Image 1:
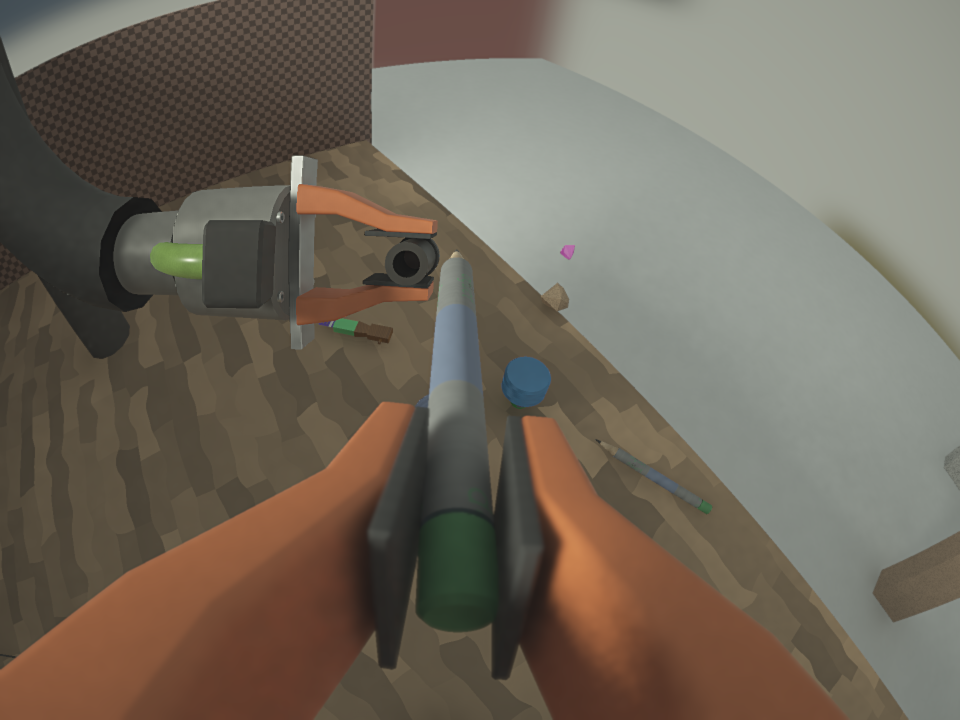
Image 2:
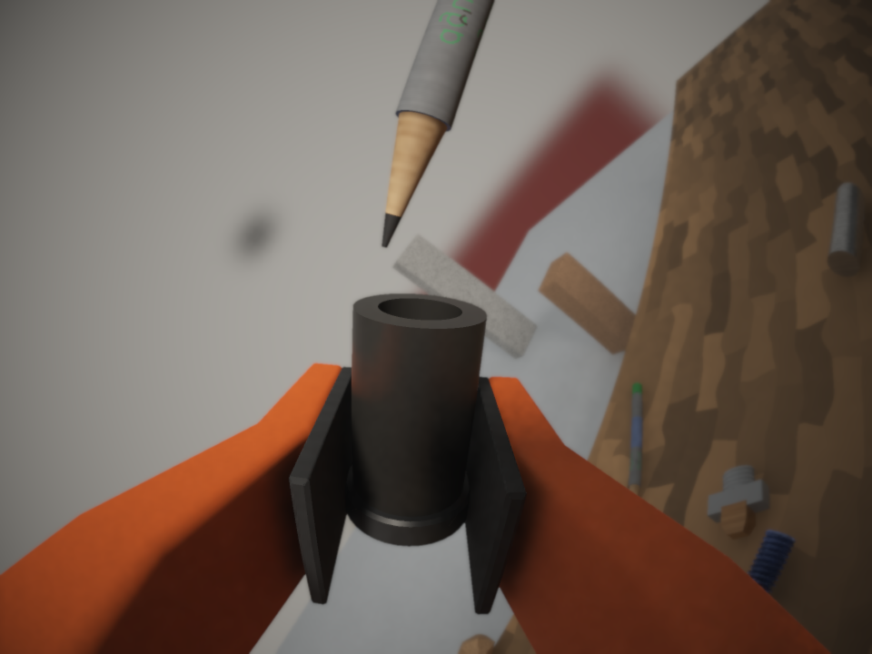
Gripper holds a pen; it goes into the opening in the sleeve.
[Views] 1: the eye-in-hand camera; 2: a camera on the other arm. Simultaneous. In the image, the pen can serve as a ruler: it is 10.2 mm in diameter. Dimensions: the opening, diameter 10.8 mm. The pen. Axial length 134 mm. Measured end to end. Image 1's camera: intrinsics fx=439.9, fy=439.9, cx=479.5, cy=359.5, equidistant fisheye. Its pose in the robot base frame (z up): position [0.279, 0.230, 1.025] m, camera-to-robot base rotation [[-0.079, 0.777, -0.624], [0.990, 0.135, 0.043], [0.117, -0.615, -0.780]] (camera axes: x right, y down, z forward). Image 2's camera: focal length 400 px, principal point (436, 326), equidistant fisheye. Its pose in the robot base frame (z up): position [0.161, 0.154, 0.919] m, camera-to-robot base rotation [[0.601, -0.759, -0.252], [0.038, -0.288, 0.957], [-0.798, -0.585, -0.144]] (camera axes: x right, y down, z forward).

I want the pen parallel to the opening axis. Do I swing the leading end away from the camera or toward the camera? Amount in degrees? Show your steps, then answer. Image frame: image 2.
If it were straight, the pen would be seen about 84° from end-on
It's seen about 87° from end-on
Its rear end leans 87 - 84 = 3° away from the camera, so its leading end points toward the camera
Answer: Away, 3 degrees

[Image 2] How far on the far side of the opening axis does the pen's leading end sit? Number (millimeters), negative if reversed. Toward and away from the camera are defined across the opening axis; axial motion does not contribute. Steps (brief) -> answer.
Leading end at (384, 247), opening at (420, 308)
Gap along the axis ≈ 5.4 mm
Pushed straight in, it lands at (382, 277)
Its miss has a component of 27.3 px away from the camera
Scale that way ≈ 1.38 px/mm
Offset = 27.3 / 1.38 = 19.8 mm
Answer: 19.8

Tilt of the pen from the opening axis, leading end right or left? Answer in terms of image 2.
Left

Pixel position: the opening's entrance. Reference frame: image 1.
(406, 264)

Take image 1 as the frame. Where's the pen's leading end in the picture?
(456, 250)

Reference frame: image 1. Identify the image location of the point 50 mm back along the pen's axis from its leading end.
(456, 306)

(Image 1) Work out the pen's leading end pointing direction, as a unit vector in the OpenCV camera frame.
[-0.05, -0.52, 0.85]

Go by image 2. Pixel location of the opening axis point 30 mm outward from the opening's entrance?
(440, 74)

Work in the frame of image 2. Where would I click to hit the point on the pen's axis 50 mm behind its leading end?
(465, 2)

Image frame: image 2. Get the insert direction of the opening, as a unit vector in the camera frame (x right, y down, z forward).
[-0.08, 0.95, 0.29]

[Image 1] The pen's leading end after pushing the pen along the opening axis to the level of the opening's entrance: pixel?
(457, 249)
